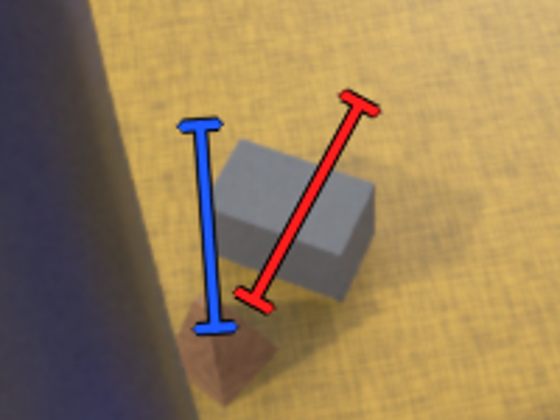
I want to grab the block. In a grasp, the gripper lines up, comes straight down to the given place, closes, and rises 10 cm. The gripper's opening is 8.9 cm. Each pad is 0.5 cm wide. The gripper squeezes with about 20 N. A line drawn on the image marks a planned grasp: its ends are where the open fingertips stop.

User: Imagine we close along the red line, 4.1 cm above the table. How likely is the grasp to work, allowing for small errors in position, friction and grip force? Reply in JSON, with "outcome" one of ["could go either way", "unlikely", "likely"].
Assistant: {"outcome": "unlikely"}
